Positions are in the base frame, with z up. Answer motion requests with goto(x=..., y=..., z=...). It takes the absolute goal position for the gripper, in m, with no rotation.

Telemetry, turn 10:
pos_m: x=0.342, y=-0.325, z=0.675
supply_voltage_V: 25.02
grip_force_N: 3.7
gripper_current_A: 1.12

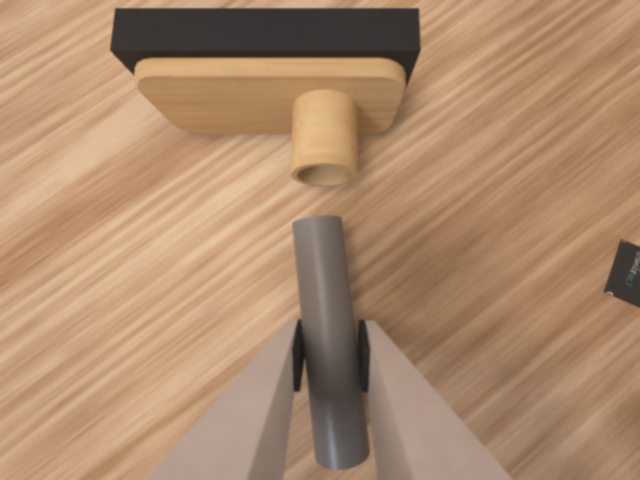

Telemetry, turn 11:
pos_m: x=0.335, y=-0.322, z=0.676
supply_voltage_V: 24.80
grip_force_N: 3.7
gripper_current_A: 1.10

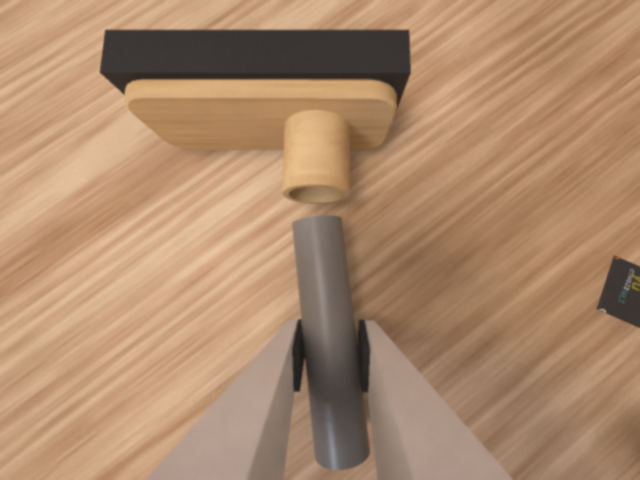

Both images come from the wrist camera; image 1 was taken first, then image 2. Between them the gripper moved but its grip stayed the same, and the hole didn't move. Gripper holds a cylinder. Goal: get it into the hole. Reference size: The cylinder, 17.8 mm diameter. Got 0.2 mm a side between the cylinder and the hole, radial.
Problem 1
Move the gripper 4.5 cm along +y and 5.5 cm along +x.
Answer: goto(x=0.390, y=-0.277, z=0.676)
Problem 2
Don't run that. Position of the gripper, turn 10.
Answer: x=0.342, y=-0.325, z=0.675
